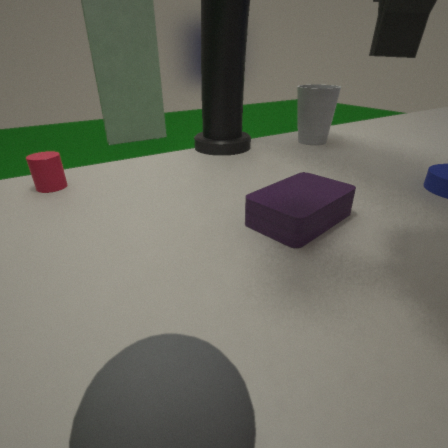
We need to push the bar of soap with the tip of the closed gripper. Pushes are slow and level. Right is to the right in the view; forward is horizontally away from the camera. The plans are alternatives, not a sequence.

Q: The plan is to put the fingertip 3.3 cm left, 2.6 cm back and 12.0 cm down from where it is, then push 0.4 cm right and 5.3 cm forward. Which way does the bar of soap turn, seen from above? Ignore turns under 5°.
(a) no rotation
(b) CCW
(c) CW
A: c

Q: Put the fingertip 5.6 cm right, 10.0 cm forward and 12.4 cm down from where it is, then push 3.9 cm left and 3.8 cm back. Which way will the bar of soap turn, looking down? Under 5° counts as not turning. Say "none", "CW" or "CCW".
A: CW

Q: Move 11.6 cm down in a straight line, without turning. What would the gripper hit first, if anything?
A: Nothing

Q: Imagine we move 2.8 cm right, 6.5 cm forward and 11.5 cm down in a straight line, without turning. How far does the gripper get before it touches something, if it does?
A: About 12.3 cm

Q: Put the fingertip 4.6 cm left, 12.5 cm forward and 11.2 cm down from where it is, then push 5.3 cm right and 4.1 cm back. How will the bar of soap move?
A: It slides, and turns clockwise by about 35° (seen from above).

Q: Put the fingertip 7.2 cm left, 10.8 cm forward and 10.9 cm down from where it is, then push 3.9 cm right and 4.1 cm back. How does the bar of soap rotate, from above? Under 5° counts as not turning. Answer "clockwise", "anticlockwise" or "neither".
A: neither

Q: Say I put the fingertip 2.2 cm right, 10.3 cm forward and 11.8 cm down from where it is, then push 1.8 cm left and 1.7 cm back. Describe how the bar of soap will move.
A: It slides along with almost no turn.

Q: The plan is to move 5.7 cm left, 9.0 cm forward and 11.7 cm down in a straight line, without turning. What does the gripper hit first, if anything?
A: The bar of soap

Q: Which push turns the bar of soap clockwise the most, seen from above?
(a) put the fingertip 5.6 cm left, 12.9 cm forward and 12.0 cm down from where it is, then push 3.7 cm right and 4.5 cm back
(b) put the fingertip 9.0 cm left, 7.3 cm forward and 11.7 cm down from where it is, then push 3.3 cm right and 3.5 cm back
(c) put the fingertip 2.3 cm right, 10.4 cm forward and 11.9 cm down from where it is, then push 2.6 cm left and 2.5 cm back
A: (a)

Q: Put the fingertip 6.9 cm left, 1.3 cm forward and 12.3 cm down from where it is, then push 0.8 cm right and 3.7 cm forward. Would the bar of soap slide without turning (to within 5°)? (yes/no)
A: no

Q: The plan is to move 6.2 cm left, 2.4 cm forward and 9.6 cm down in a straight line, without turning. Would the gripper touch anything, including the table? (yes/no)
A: no

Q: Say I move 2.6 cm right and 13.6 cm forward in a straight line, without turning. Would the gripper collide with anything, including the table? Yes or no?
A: No
